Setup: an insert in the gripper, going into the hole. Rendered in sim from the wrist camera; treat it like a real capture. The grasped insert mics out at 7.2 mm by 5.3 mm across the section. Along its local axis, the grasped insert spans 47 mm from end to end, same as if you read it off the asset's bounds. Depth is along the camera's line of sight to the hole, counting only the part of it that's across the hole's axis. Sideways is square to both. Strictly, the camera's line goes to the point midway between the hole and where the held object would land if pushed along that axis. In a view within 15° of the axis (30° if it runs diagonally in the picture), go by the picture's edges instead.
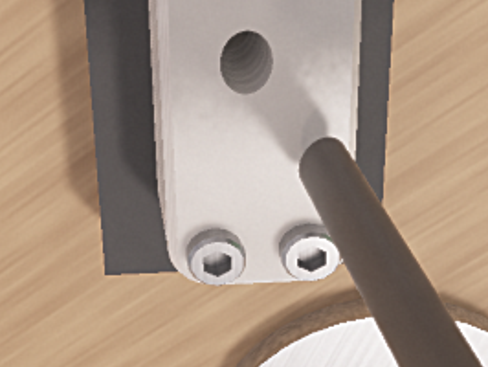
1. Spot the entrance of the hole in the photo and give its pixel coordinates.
[246, 62]
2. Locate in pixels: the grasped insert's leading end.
[323, 164]
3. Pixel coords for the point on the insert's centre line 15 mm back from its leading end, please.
[382, 266]
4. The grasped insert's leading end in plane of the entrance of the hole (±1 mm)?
No
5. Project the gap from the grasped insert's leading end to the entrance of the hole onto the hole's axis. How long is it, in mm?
3.3 mm
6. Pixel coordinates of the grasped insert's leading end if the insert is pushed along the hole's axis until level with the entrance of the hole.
[315, 148]
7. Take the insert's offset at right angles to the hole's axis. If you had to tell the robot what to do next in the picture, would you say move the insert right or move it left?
I'd say move it left.
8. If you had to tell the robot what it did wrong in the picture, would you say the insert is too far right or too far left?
I'd say it's too far right.
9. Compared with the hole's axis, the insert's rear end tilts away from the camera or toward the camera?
Away
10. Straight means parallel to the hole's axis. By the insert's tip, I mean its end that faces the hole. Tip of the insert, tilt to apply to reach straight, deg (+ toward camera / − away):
-8.4°
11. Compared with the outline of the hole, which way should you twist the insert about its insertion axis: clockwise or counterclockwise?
Twist it counterclockwise.
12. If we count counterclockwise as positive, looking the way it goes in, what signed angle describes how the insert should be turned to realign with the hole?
6.0°
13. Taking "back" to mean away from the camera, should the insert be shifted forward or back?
forward
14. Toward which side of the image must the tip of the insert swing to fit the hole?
Right
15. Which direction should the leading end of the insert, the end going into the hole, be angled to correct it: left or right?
right
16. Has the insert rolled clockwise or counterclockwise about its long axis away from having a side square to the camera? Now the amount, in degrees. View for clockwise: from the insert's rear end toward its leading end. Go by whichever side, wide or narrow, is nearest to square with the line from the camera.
32.2 degrees clockwise
